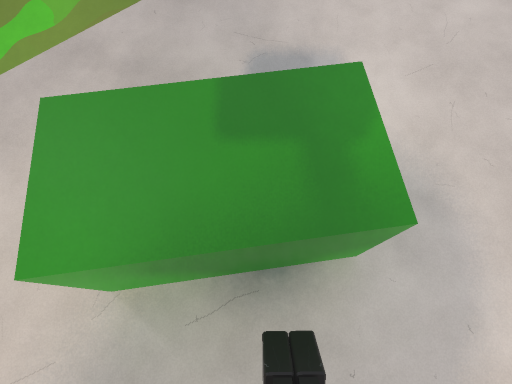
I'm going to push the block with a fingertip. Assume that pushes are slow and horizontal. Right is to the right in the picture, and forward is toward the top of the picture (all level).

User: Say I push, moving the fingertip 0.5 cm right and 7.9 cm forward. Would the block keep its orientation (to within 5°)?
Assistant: No.

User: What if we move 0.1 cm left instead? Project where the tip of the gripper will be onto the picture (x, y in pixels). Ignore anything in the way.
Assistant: (284, 355)

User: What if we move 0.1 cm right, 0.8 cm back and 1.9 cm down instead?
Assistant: (286, 371)
